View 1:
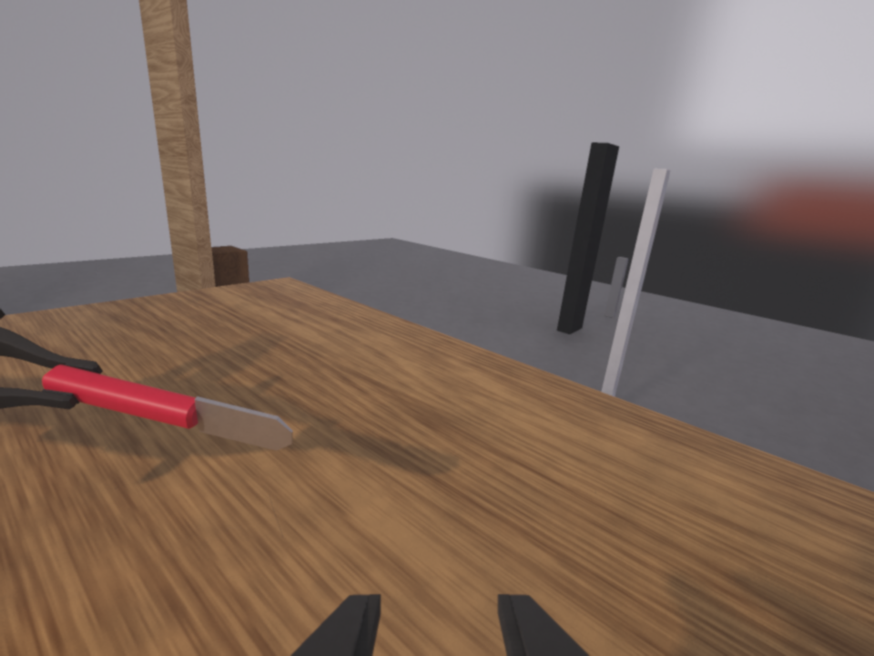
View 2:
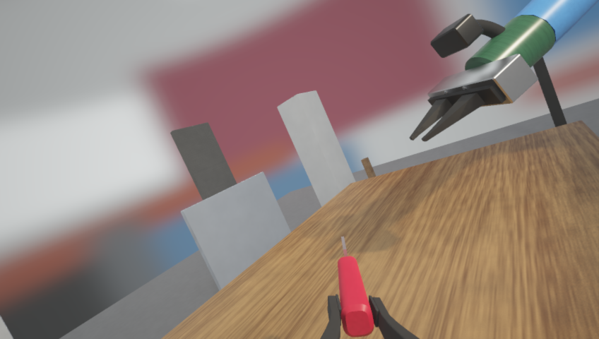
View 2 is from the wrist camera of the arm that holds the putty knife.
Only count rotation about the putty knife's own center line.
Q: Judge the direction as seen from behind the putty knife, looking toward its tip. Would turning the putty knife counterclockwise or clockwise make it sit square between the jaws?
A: Clockwise
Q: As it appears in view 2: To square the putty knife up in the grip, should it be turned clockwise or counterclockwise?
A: Clockwise
